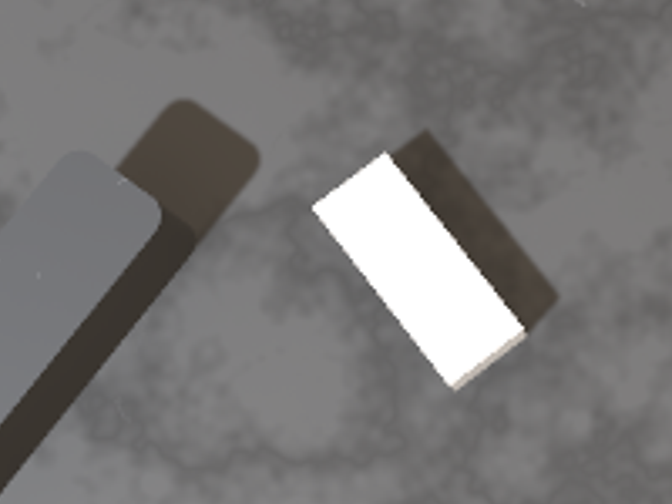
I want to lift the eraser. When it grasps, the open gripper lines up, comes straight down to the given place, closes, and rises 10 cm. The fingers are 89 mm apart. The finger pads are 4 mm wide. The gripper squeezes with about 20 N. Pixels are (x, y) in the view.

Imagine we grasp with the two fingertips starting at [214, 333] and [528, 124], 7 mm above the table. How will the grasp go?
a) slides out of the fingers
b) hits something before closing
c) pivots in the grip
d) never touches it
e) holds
e
